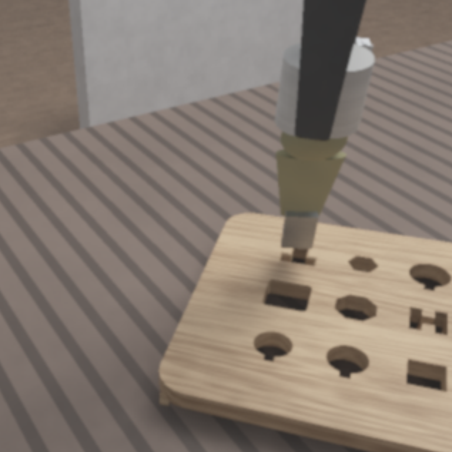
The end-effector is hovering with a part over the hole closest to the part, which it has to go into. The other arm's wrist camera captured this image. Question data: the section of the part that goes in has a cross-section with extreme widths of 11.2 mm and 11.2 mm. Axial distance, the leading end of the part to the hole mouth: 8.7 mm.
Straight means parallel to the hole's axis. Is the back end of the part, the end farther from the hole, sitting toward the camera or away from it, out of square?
Toward the camera
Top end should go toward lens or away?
away
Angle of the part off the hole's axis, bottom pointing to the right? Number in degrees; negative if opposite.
-1
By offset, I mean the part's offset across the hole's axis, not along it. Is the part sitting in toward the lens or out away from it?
in
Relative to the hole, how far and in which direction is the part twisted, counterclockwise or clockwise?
It's twisted 13° counterclockwise.
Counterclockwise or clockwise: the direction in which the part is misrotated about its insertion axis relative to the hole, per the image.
counterclockwise
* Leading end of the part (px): (295, 239)
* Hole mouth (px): (299, 253)
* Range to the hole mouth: 25.8 cm
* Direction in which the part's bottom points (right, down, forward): [0.03, 0.67, 0.74]
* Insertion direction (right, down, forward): [0.02, 0.74, 0.68]
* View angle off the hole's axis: 57 degrees
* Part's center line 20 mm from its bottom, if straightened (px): (303, 190)
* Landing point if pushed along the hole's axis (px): (292, 259)
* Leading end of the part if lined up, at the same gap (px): (302, 233)
